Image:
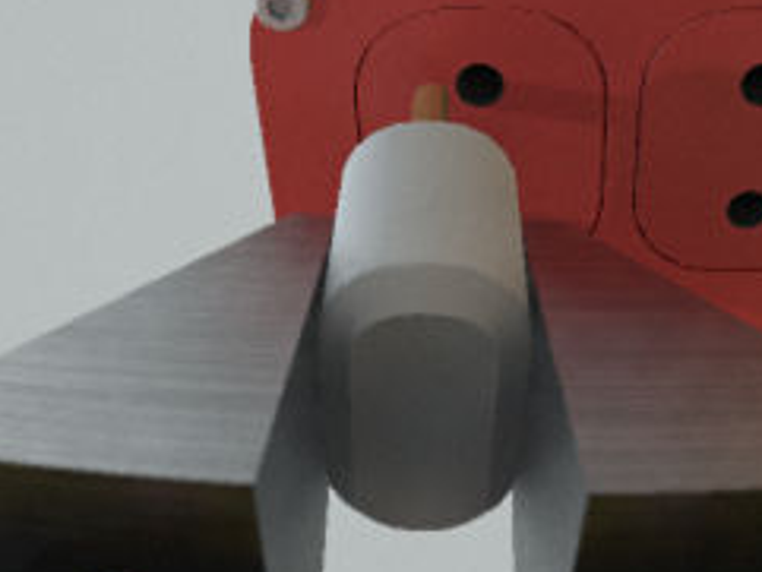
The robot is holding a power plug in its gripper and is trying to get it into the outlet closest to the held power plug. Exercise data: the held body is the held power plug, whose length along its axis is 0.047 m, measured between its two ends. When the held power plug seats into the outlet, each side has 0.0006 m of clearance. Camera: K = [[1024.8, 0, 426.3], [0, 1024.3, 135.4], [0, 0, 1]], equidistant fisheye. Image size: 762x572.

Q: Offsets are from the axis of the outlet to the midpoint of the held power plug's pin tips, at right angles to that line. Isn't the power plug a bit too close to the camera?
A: No
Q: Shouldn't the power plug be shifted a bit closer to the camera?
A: Yes
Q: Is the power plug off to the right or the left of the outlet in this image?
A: The left
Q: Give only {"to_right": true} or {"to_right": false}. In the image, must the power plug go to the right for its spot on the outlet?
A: {"to_right": true}
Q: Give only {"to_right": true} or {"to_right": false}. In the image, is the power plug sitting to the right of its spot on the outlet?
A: {"to_right": false}
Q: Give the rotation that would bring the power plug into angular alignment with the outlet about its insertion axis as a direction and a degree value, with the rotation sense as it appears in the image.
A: anticlockwise 4.3 deg
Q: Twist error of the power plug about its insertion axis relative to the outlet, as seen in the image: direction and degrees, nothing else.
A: clockwise 4.3°
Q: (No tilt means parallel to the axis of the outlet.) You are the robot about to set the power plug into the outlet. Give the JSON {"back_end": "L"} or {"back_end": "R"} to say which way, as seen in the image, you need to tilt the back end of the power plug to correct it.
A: {"back_end": "L"}
